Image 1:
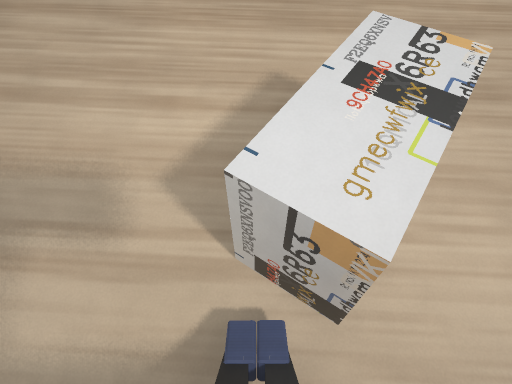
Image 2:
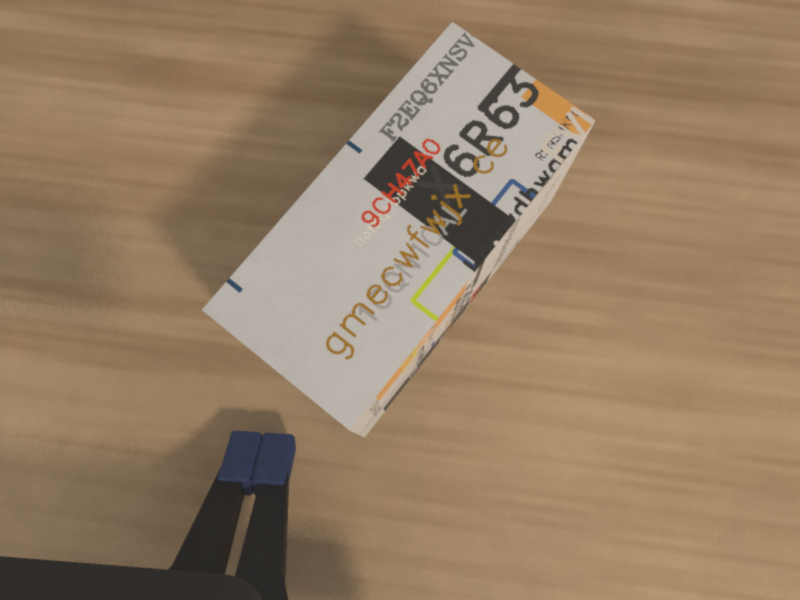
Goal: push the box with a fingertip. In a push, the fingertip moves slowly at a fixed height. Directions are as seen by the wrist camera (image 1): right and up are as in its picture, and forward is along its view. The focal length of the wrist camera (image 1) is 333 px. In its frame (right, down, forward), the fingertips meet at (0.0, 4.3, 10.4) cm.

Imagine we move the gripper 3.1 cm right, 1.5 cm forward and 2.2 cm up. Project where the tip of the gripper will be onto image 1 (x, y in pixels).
(342, 251)

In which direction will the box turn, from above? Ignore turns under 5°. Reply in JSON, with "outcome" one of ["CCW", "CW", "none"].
{"outcome": "CCW"}

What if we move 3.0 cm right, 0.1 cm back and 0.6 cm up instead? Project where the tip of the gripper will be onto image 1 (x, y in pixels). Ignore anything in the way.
(352, 309)
